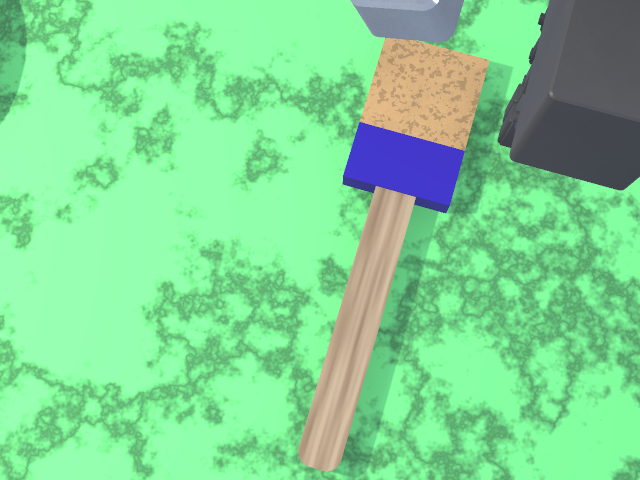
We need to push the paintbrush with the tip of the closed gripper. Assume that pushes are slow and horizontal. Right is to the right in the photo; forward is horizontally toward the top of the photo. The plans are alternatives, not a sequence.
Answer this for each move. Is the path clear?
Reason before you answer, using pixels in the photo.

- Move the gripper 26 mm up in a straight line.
Path of the gripper's tip: (522, 130) to (535, 108)
Height above the table: 5 mm to 31 mm
Nothing is in the way.
Answer: Yes.

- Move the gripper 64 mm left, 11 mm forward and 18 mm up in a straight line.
Path of the gripper's tip: (522, 130) to (382, 91)
Height above the table: 5 mm to 23 mm
After 15 mm, a finger hits the paintbrush at (468, 131).
Answer: No.
